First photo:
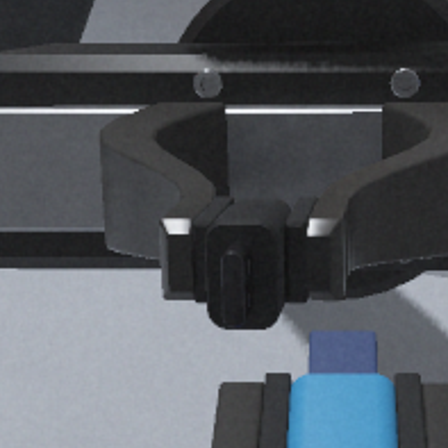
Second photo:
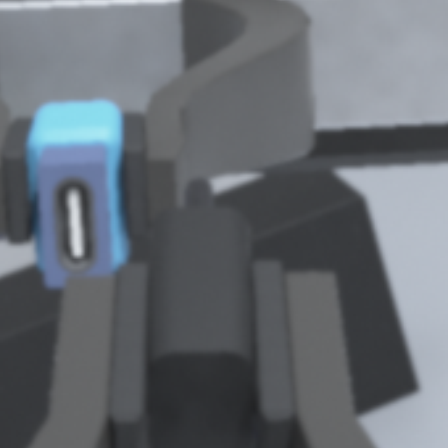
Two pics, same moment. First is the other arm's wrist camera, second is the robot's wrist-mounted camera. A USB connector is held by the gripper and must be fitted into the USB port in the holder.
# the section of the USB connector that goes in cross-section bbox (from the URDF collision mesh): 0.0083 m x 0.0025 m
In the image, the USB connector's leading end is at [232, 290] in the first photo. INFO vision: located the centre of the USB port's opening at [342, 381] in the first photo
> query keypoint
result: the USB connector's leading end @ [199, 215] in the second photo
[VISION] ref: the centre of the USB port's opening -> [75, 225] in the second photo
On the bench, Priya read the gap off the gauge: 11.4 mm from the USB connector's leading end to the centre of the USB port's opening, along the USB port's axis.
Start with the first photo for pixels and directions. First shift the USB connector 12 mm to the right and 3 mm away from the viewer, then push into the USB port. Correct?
No. Tilt the USB connector's rear end 5° to the left and 20° toward the viewer, pivoting on its tip. Then make that move, and guide it straight in.
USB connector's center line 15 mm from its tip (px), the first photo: [251, 262]
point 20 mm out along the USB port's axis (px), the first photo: [343, 275]
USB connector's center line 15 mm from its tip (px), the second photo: [200, 322]
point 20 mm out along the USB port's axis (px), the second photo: [68, 289]
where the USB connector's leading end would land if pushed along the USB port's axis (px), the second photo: [193, 184]
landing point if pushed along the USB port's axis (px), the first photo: [224, 353]

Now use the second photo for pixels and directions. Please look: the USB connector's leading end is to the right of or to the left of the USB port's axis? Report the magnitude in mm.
11 mm right

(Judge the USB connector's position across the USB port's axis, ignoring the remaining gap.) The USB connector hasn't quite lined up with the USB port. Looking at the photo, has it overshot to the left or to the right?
It has overshot to the right.
